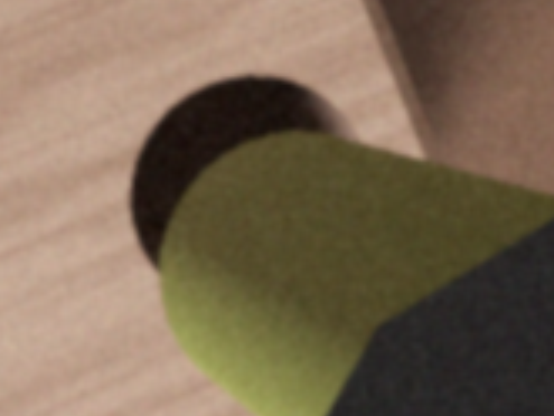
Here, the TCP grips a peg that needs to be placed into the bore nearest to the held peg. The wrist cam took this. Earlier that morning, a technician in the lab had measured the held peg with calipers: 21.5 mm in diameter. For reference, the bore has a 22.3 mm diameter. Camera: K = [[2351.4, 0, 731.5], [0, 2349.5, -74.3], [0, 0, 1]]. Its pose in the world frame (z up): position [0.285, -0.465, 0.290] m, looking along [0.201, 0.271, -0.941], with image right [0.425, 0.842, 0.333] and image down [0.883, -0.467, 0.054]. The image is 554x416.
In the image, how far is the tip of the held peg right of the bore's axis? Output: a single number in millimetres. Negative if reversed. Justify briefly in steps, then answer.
Tip at (291, 264), bore at (252, 193)
Gap along the axis ≈ 32.9 mm
Pushed straight in, it lands at (235, 197)
Its miss has a component of 16.5 px left
Scale that way ≈ 10.88 px/mm
Offset = 16.5 / 10.88 = 1.5 mm
Answer: -1.5
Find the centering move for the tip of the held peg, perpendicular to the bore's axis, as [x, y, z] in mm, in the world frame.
[0.4, 1.5, 0.0]
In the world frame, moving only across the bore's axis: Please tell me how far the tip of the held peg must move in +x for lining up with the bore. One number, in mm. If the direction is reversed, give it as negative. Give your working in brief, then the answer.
Move right ≈ 1.5 mm, along [0.45, 0.89, 0.00]
Move down in the image ≈ -0.3 mm, along [0.89, -0.45, 0.00]
x: 1.5 × 0.45 + -0.3 × 0.89 = 0.4 mm
Answer: 0.4
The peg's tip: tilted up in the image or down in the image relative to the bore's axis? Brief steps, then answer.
Tip at (291, 264)
20 mm back along its center line: (355, 296)
If it were straight, that would be at (334, 317)
The difference has a component of 18.3 px up in the image
At about 13.73 px/mm, that's 18.3 / 13.73 = 1.3 mm
Its rear end leans asin(1.3 / 20) = 4° that way, so its tip points down in the image
Answer: down
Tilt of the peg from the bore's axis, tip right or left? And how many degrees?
left, 4°
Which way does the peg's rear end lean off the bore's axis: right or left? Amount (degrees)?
right, 4°
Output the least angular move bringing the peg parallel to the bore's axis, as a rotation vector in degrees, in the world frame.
[6, 1, 0]
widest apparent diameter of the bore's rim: 245 px
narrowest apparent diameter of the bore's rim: 231 px
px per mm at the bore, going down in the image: 10.6
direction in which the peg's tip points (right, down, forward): [-0.40, 0.01, 0.91]
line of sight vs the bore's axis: 12°
